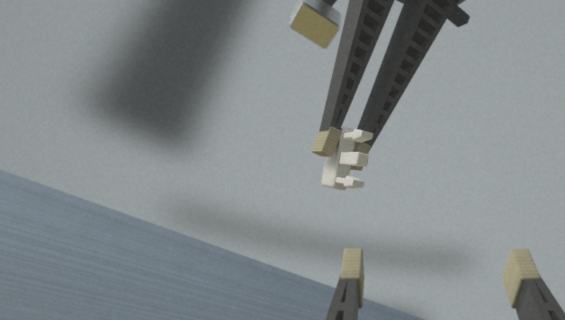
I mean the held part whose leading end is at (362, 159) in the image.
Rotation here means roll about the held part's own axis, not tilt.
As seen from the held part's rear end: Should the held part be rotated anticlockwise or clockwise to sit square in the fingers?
anticlockwise
